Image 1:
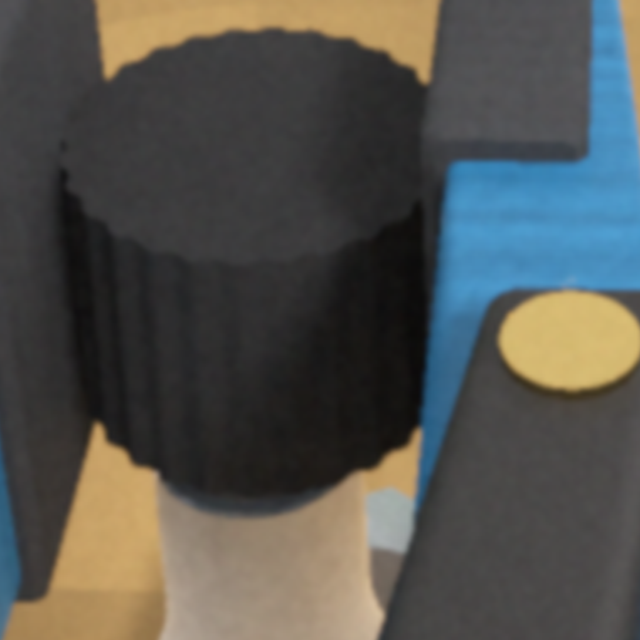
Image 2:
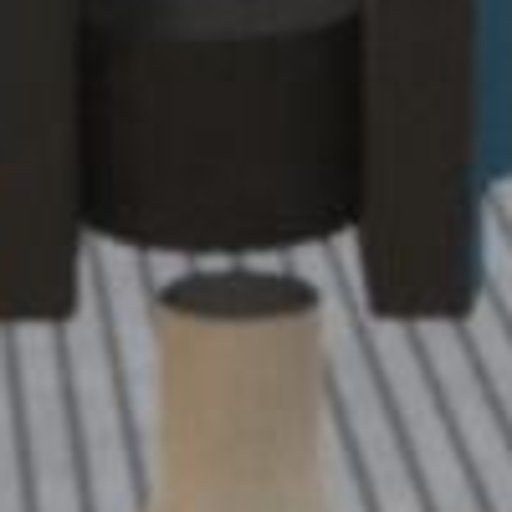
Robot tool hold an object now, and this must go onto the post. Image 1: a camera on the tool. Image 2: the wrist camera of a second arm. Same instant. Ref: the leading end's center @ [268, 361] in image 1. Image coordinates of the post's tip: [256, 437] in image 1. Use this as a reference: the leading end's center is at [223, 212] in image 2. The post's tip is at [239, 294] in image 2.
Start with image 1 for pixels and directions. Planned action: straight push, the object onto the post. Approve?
Not yet. Shift the object 0.8 mm to the left and 0.5 mm away from the viewer. Then slide it straight on.
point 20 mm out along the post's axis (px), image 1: [227, 93]
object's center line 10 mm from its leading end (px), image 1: [259, 189]
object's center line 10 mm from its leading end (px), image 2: [218, 49]
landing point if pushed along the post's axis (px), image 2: [224, 292]
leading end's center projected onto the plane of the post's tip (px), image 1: [274, 443]
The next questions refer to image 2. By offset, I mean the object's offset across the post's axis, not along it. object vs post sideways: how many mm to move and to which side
0.9 mm, right
